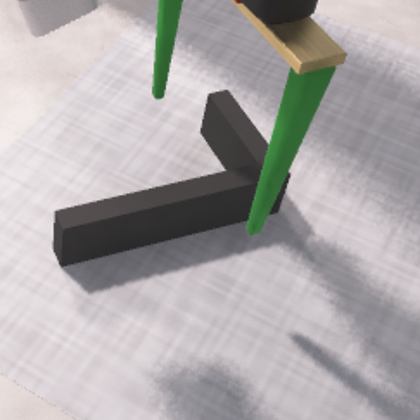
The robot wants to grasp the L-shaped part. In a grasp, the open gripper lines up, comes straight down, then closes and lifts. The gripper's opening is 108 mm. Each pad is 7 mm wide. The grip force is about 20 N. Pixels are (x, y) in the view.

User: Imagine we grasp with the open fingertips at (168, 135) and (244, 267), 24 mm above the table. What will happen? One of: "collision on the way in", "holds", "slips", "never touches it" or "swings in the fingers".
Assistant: holds
